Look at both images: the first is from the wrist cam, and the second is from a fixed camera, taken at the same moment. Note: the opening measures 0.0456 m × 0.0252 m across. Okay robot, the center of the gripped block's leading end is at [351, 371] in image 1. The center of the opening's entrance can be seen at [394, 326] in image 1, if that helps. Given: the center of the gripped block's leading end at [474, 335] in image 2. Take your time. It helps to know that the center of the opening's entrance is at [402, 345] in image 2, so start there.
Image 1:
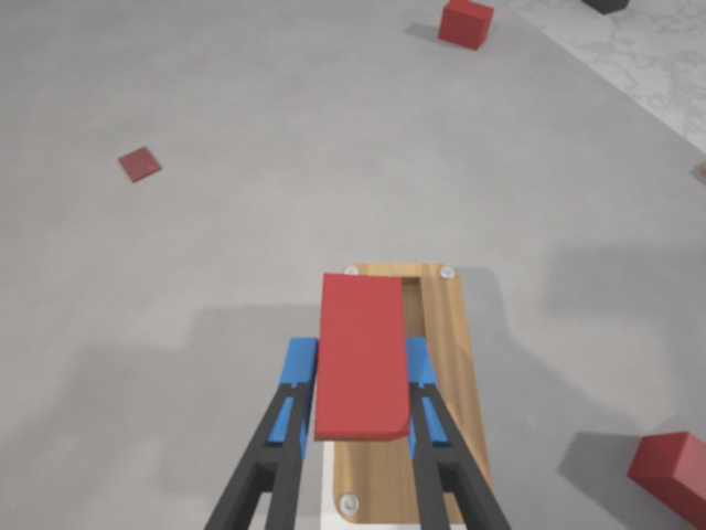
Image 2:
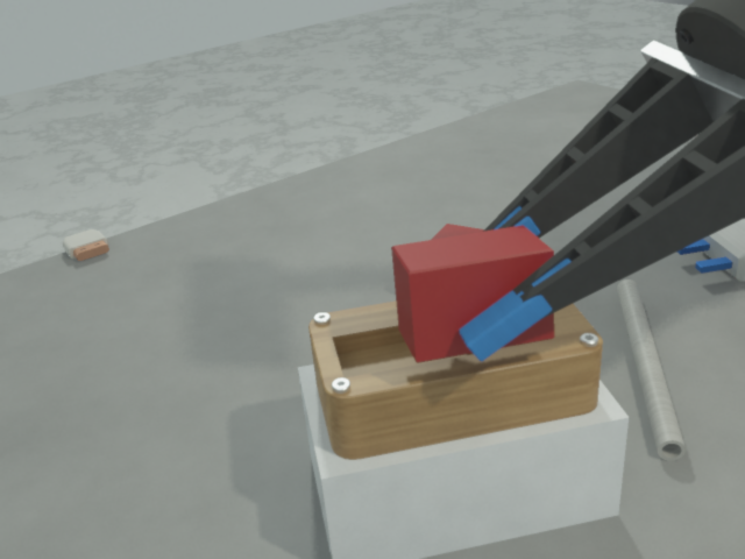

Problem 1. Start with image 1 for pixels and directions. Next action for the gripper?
Tilt the gripped block's upper end 7 degrees left, pivoting on its bottom. Move the gripped block 13.3 mm right and 22.6 mm to the far side. Then guide it straight in.
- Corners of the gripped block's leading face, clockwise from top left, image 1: [322, 312], [382, 314], [386, 439], [315, 439]
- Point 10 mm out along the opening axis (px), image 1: [396, 317]
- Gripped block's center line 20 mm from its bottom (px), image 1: [358, 355]
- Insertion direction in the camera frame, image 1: [0.00, 0.49, 0.87]
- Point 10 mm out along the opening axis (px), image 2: [401, 320]
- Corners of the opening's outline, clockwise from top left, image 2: [331, 337], [456, 315], [478, 353], [343, 378]
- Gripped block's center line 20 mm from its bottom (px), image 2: [471, 278]
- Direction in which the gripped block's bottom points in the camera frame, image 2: [0.09, 0.92, 0.39]
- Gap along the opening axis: 10.5 mm
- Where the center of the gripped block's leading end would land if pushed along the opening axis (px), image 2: [474, 361]
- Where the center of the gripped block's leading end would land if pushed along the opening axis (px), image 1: [352, 377]
